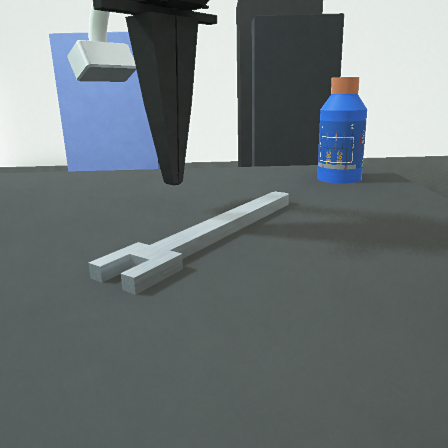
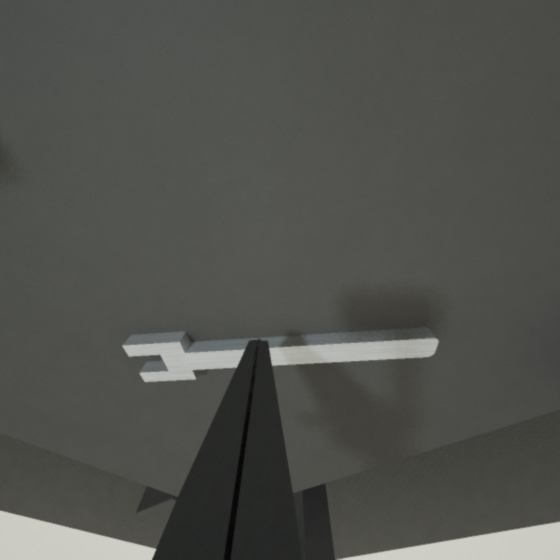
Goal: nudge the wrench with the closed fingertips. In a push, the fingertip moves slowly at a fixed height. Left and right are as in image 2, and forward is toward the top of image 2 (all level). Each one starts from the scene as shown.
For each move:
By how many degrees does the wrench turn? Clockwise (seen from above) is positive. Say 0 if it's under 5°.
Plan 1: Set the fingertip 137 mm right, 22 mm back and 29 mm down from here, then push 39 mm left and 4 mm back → 0
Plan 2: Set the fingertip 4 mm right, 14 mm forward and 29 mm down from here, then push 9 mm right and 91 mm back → 30
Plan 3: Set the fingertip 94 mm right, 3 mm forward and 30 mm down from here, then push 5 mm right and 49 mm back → 14
